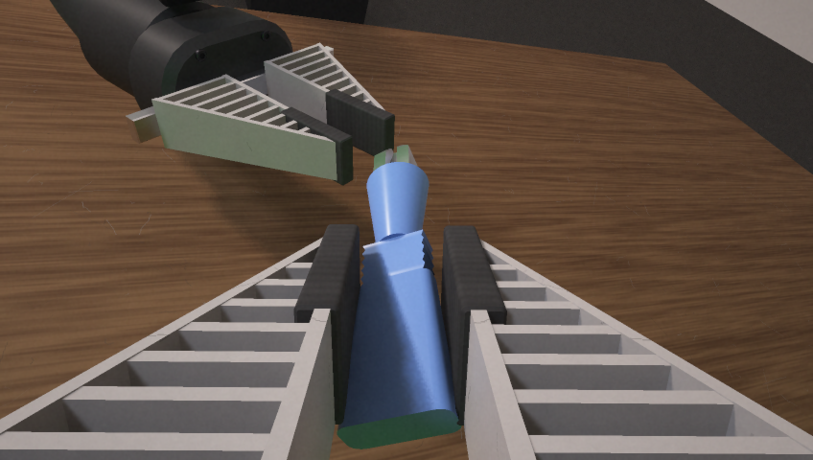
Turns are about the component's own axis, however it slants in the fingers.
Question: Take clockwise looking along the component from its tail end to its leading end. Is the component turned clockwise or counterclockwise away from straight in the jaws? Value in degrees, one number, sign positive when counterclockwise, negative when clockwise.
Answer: 21
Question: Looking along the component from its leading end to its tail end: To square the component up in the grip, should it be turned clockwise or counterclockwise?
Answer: counterclockwise
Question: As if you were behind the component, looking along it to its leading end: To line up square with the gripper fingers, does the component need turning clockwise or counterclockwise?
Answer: clockwise
